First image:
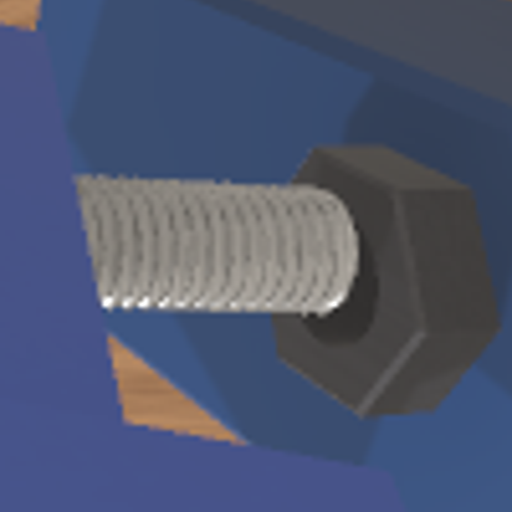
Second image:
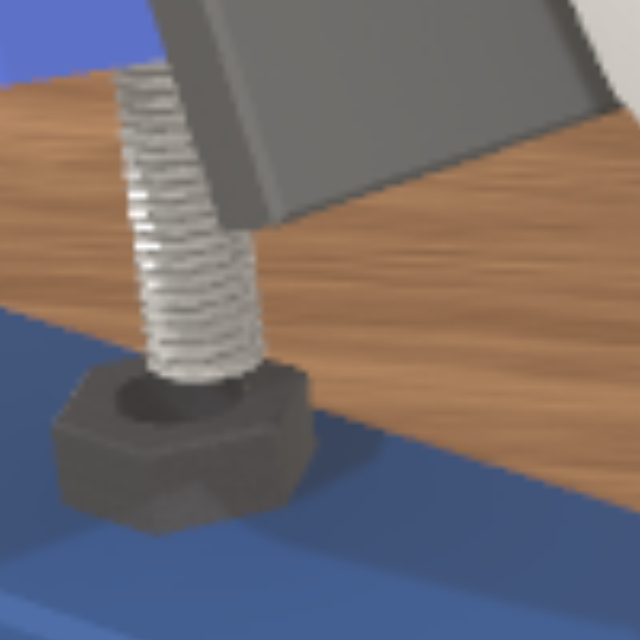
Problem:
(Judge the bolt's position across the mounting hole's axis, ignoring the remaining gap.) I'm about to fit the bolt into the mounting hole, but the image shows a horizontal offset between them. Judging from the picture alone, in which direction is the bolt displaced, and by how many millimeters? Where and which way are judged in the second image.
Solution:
Right, 2 mm.

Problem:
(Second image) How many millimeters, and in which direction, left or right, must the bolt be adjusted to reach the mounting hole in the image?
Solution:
2 mm, left

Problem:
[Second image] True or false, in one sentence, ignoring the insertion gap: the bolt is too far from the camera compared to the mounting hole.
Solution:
True, it is too far from the camera.

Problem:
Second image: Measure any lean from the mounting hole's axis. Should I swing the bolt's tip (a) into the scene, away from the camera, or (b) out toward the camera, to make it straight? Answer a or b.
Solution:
a

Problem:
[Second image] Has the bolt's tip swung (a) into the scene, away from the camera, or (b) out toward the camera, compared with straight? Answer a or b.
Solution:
b
